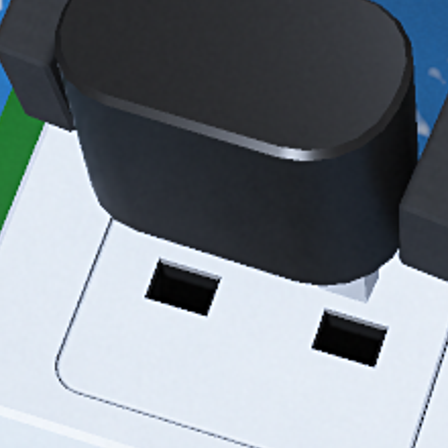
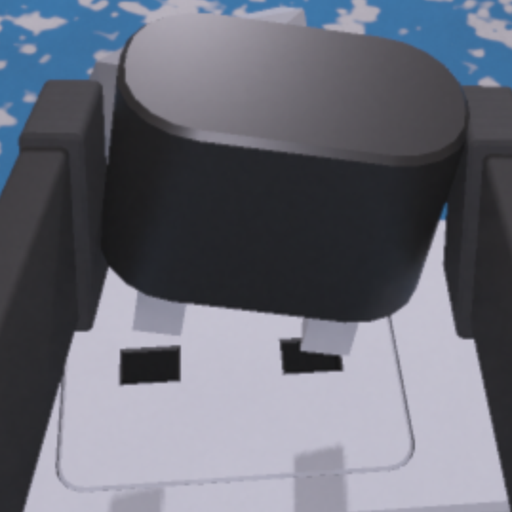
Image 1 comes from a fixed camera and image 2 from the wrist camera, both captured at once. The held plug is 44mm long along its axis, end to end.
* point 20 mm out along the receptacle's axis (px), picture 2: [227, 261]
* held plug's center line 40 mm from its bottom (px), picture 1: [233, 65]
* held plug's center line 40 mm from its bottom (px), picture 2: [291, 105]
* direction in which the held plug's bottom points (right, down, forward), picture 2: [-0.15, 0.80, 0.58]

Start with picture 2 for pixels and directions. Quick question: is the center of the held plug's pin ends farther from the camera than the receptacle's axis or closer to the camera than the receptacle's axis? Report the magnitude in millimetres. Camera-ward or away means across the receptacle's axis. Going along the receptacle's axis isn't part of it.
closer, 3 mm

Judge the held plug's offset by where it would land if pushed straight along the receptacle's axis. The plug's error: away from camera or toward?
Toward the camera.
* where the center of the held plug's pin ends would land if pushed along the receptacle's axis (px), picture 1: [261, 291]
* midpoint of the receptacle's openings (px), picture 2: [230, 359]
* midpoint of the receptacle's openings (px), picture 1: [266, 312]

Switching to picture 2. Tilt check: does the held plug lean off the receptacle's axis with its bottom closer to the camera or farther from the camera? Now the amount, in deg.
0°

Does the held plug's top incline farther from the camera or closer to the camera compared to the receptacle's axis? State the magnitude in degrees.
0°
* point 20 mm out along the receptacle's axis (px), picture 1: [276, 234]

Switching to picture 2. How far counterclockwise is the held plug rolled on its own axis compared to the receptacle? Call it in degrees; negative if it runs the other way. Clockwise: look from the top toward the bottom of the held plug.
-6

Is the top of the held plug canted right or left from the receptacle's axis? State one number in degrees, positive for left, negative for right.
-9

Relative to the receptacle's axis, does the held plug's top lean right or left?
right
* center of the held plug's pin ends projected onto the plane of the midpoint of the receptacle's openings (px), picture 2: [242, 375]
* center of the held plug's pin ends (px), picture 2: [241, 333]
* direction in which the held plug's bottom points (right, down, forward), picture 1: [0.15, 0.41, 0.90]
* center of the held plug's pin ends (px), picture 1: [265, 258]

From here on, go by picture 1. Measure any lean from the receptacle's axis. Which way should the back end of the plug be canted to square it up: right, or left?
It should be canted right.

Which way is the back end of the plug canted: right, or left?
It's canted left.
